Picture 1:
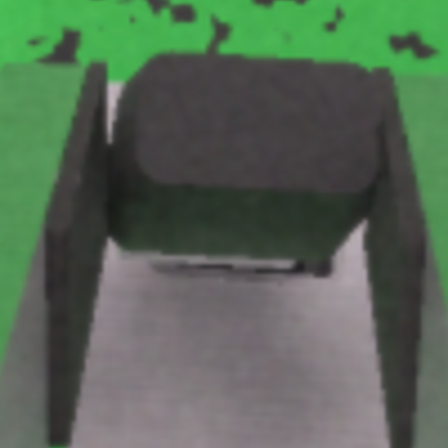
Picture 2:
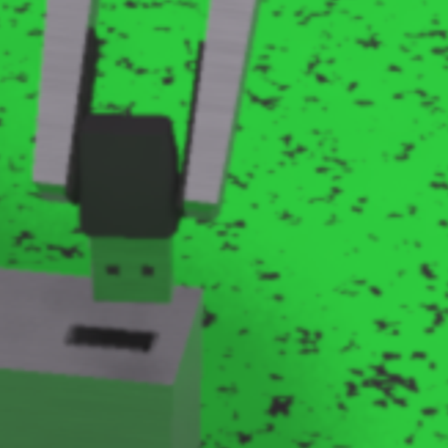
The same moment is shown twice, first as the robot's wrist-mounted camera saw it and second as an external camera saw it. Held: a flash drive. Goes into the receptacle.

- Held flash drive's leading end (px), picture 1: (207, 232)
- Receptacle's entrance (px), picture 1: (247, 236)
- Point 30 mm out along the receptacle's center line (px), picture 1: (280, 91)
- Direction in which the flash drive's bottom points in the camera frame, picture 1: [-0.13, 0.25, 0.96]
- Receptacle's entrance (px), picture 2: (111, 338)
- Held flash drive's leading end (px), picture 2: (133, 296)
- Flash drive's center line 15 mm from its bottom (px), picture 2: (130, 209)
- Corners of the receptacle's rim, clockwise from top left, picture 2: (73, 325), (155, 333), (149, 352), (67, 343)
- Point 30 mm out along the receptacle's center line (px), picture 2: (112, 170)
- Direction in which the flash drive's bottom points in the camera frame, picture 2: [-0.03, 0.90, 0.44]
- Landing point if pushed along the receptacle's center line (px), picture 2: (133, 333)
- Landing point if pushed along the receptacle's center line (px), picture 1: (203, 258)

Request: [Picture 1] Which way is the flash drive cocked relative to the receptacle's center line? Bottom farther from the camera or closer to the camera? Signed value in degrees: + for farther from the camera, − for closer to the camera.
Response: +4

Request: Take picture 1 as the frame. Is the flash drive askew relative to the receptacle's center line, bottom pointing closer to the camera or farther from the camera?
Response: Farther

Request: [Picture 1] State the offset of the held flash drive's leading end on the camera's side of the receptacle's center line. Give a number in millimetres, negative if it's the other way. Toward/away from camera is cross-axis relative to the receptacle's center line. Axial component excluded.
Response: +2

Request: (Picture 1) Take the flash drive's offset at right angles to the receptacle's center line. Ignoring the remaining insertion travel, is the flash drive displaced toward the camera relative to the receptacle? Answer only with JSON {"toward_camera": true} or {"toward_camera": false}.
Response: {"toward_camera": true}

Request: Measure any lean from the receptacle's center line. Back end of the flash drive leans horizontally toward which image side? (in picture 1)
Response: Right

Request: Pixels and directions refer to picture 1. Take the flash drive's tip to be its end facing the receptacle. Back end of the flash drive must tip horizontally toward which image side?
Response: Left

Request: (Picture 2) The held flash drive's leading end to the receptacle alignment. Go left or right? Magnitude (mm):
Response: 3 mm left

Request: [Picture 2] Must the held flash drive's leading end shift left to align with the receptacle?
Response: Yes
